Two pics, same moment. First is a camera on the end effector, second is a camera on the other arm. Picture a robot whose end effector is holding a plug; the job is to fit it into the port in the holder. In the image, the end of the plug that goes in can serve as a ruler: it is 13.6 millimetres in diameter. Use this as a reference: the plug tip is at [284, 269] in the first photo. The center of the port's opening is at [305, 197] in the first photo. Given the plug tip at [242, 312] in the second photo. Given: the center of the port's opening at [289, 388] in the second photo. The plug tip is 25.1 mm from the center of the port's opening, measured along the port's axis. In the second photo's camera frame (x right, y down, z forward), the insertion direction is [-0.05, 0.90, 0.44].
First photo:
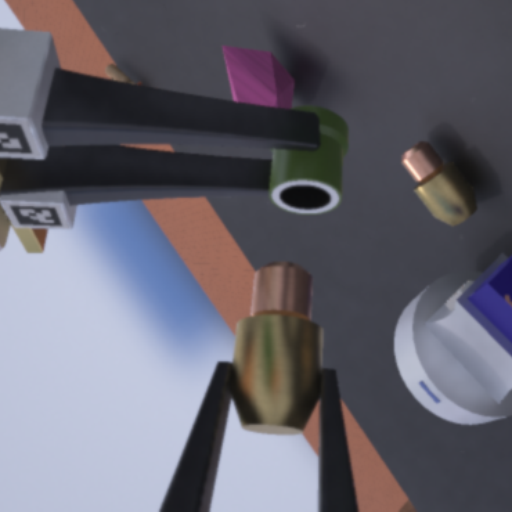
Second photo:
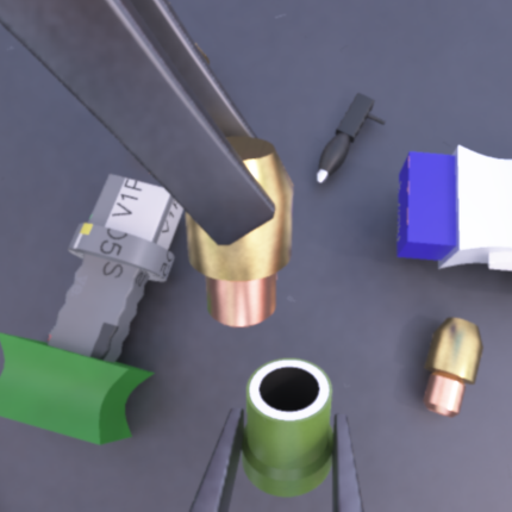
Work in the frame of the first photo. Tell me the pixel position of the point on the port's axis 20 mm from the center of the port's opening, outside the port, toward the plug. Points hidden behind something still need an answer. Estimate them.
[301, 266]
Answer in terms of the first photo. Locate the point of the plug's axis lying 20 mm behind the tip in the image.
[277, 356]
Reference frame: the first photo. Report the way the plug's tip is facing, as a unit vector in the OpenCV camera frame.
[0.07, -0.84, 0.53]
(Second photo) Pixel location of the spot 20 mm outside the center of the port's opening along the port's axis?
[291, 318]
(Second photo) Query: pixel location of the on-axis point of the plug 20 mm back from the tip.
[240, 224]
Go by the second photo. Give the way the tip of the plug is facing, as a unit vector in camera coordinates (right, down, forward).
[-0.05, 0.90, 0.44]
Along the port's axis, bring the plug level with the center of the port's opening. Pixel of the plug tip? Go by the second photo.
[244, 403]
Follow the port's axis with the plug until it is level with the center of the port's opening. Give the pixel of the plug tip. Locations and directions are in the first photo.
[291, 177]
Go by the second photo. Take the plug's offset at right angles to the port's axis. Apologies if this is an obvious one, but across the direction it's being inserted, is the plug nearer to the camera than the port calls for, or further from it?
nearer
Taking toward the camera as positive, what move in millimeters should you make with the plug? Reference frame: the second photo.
-4 mm
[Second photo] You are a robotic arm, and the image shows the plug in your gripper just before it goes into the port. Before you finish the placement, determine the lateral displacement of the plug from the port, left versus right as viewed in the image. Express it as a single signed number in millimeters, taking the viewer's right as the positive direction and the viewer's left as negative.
-10 mm
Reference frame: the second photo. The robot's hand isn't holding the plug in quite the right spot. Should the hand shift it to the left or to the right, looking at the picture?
It should shift it to the right.
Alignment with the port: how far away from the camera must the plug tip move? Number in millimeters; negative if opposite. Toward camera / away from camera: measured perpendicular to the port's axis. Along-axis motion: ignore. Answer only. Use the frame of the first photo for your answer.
10
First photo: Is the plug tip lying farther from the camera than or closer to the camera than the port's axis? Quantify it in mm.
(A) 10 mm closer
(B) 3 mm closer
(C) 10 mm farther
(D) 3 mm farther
A
